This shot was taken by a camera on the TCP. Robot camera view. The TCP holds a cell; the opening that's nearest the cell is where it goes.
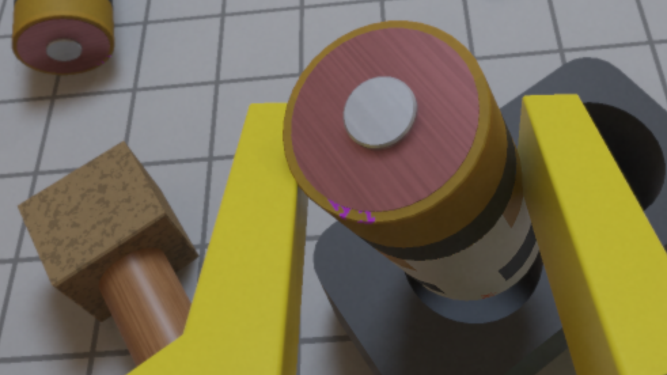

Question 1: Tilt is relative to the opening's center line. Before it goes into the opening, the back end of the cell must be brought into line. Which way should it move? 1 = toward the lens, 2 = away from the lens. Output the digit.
2
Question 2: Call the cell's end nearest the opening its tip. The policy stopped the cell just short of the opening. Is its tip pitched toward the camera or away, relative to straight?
Its tip is pitched away from the camera.
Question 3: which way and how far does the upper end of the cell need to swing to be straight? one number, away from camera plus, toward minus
+8°
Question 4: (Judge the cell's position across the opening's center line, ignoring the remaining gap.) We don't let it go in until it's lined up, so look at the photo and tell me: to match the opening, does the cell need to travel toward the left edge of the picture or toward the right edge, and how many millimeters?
Toward the right edge, 1 mm
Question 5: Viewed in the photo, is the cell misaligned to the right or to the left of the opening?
Left
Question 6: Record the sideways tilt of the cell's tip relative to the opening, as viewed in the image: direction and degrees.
Right, 12°
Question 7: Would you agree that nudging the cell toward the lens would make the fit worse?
Yes
